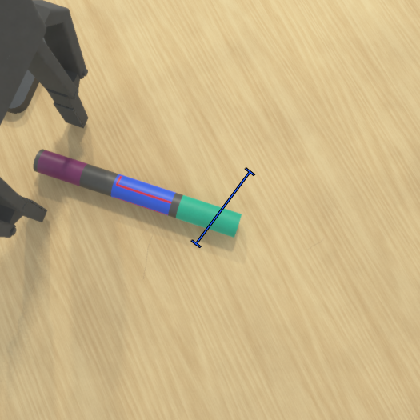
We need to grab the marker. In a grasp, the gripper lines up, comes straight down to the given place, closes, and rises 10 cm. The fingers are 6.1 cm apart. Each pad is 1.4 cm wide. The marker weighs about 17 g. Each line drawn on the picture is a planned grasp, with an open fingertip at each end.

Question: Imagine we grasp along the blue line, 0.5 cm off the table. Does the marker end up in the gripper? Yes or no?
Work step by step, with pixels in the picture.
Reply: Open fingertips: [196, 243] and [249, 171]
Way in: clear.
The fingers overlap it by 1.2 cm from their tips.
Width at the pads: 2.2 cm
Once gripped, the pads press on it head-on.
Weight: about 17 g
Center of mass: [137, 192], 5.4 cm horizontally from the middle of where it's gripped
The pads can hold that.
Answer: Yes
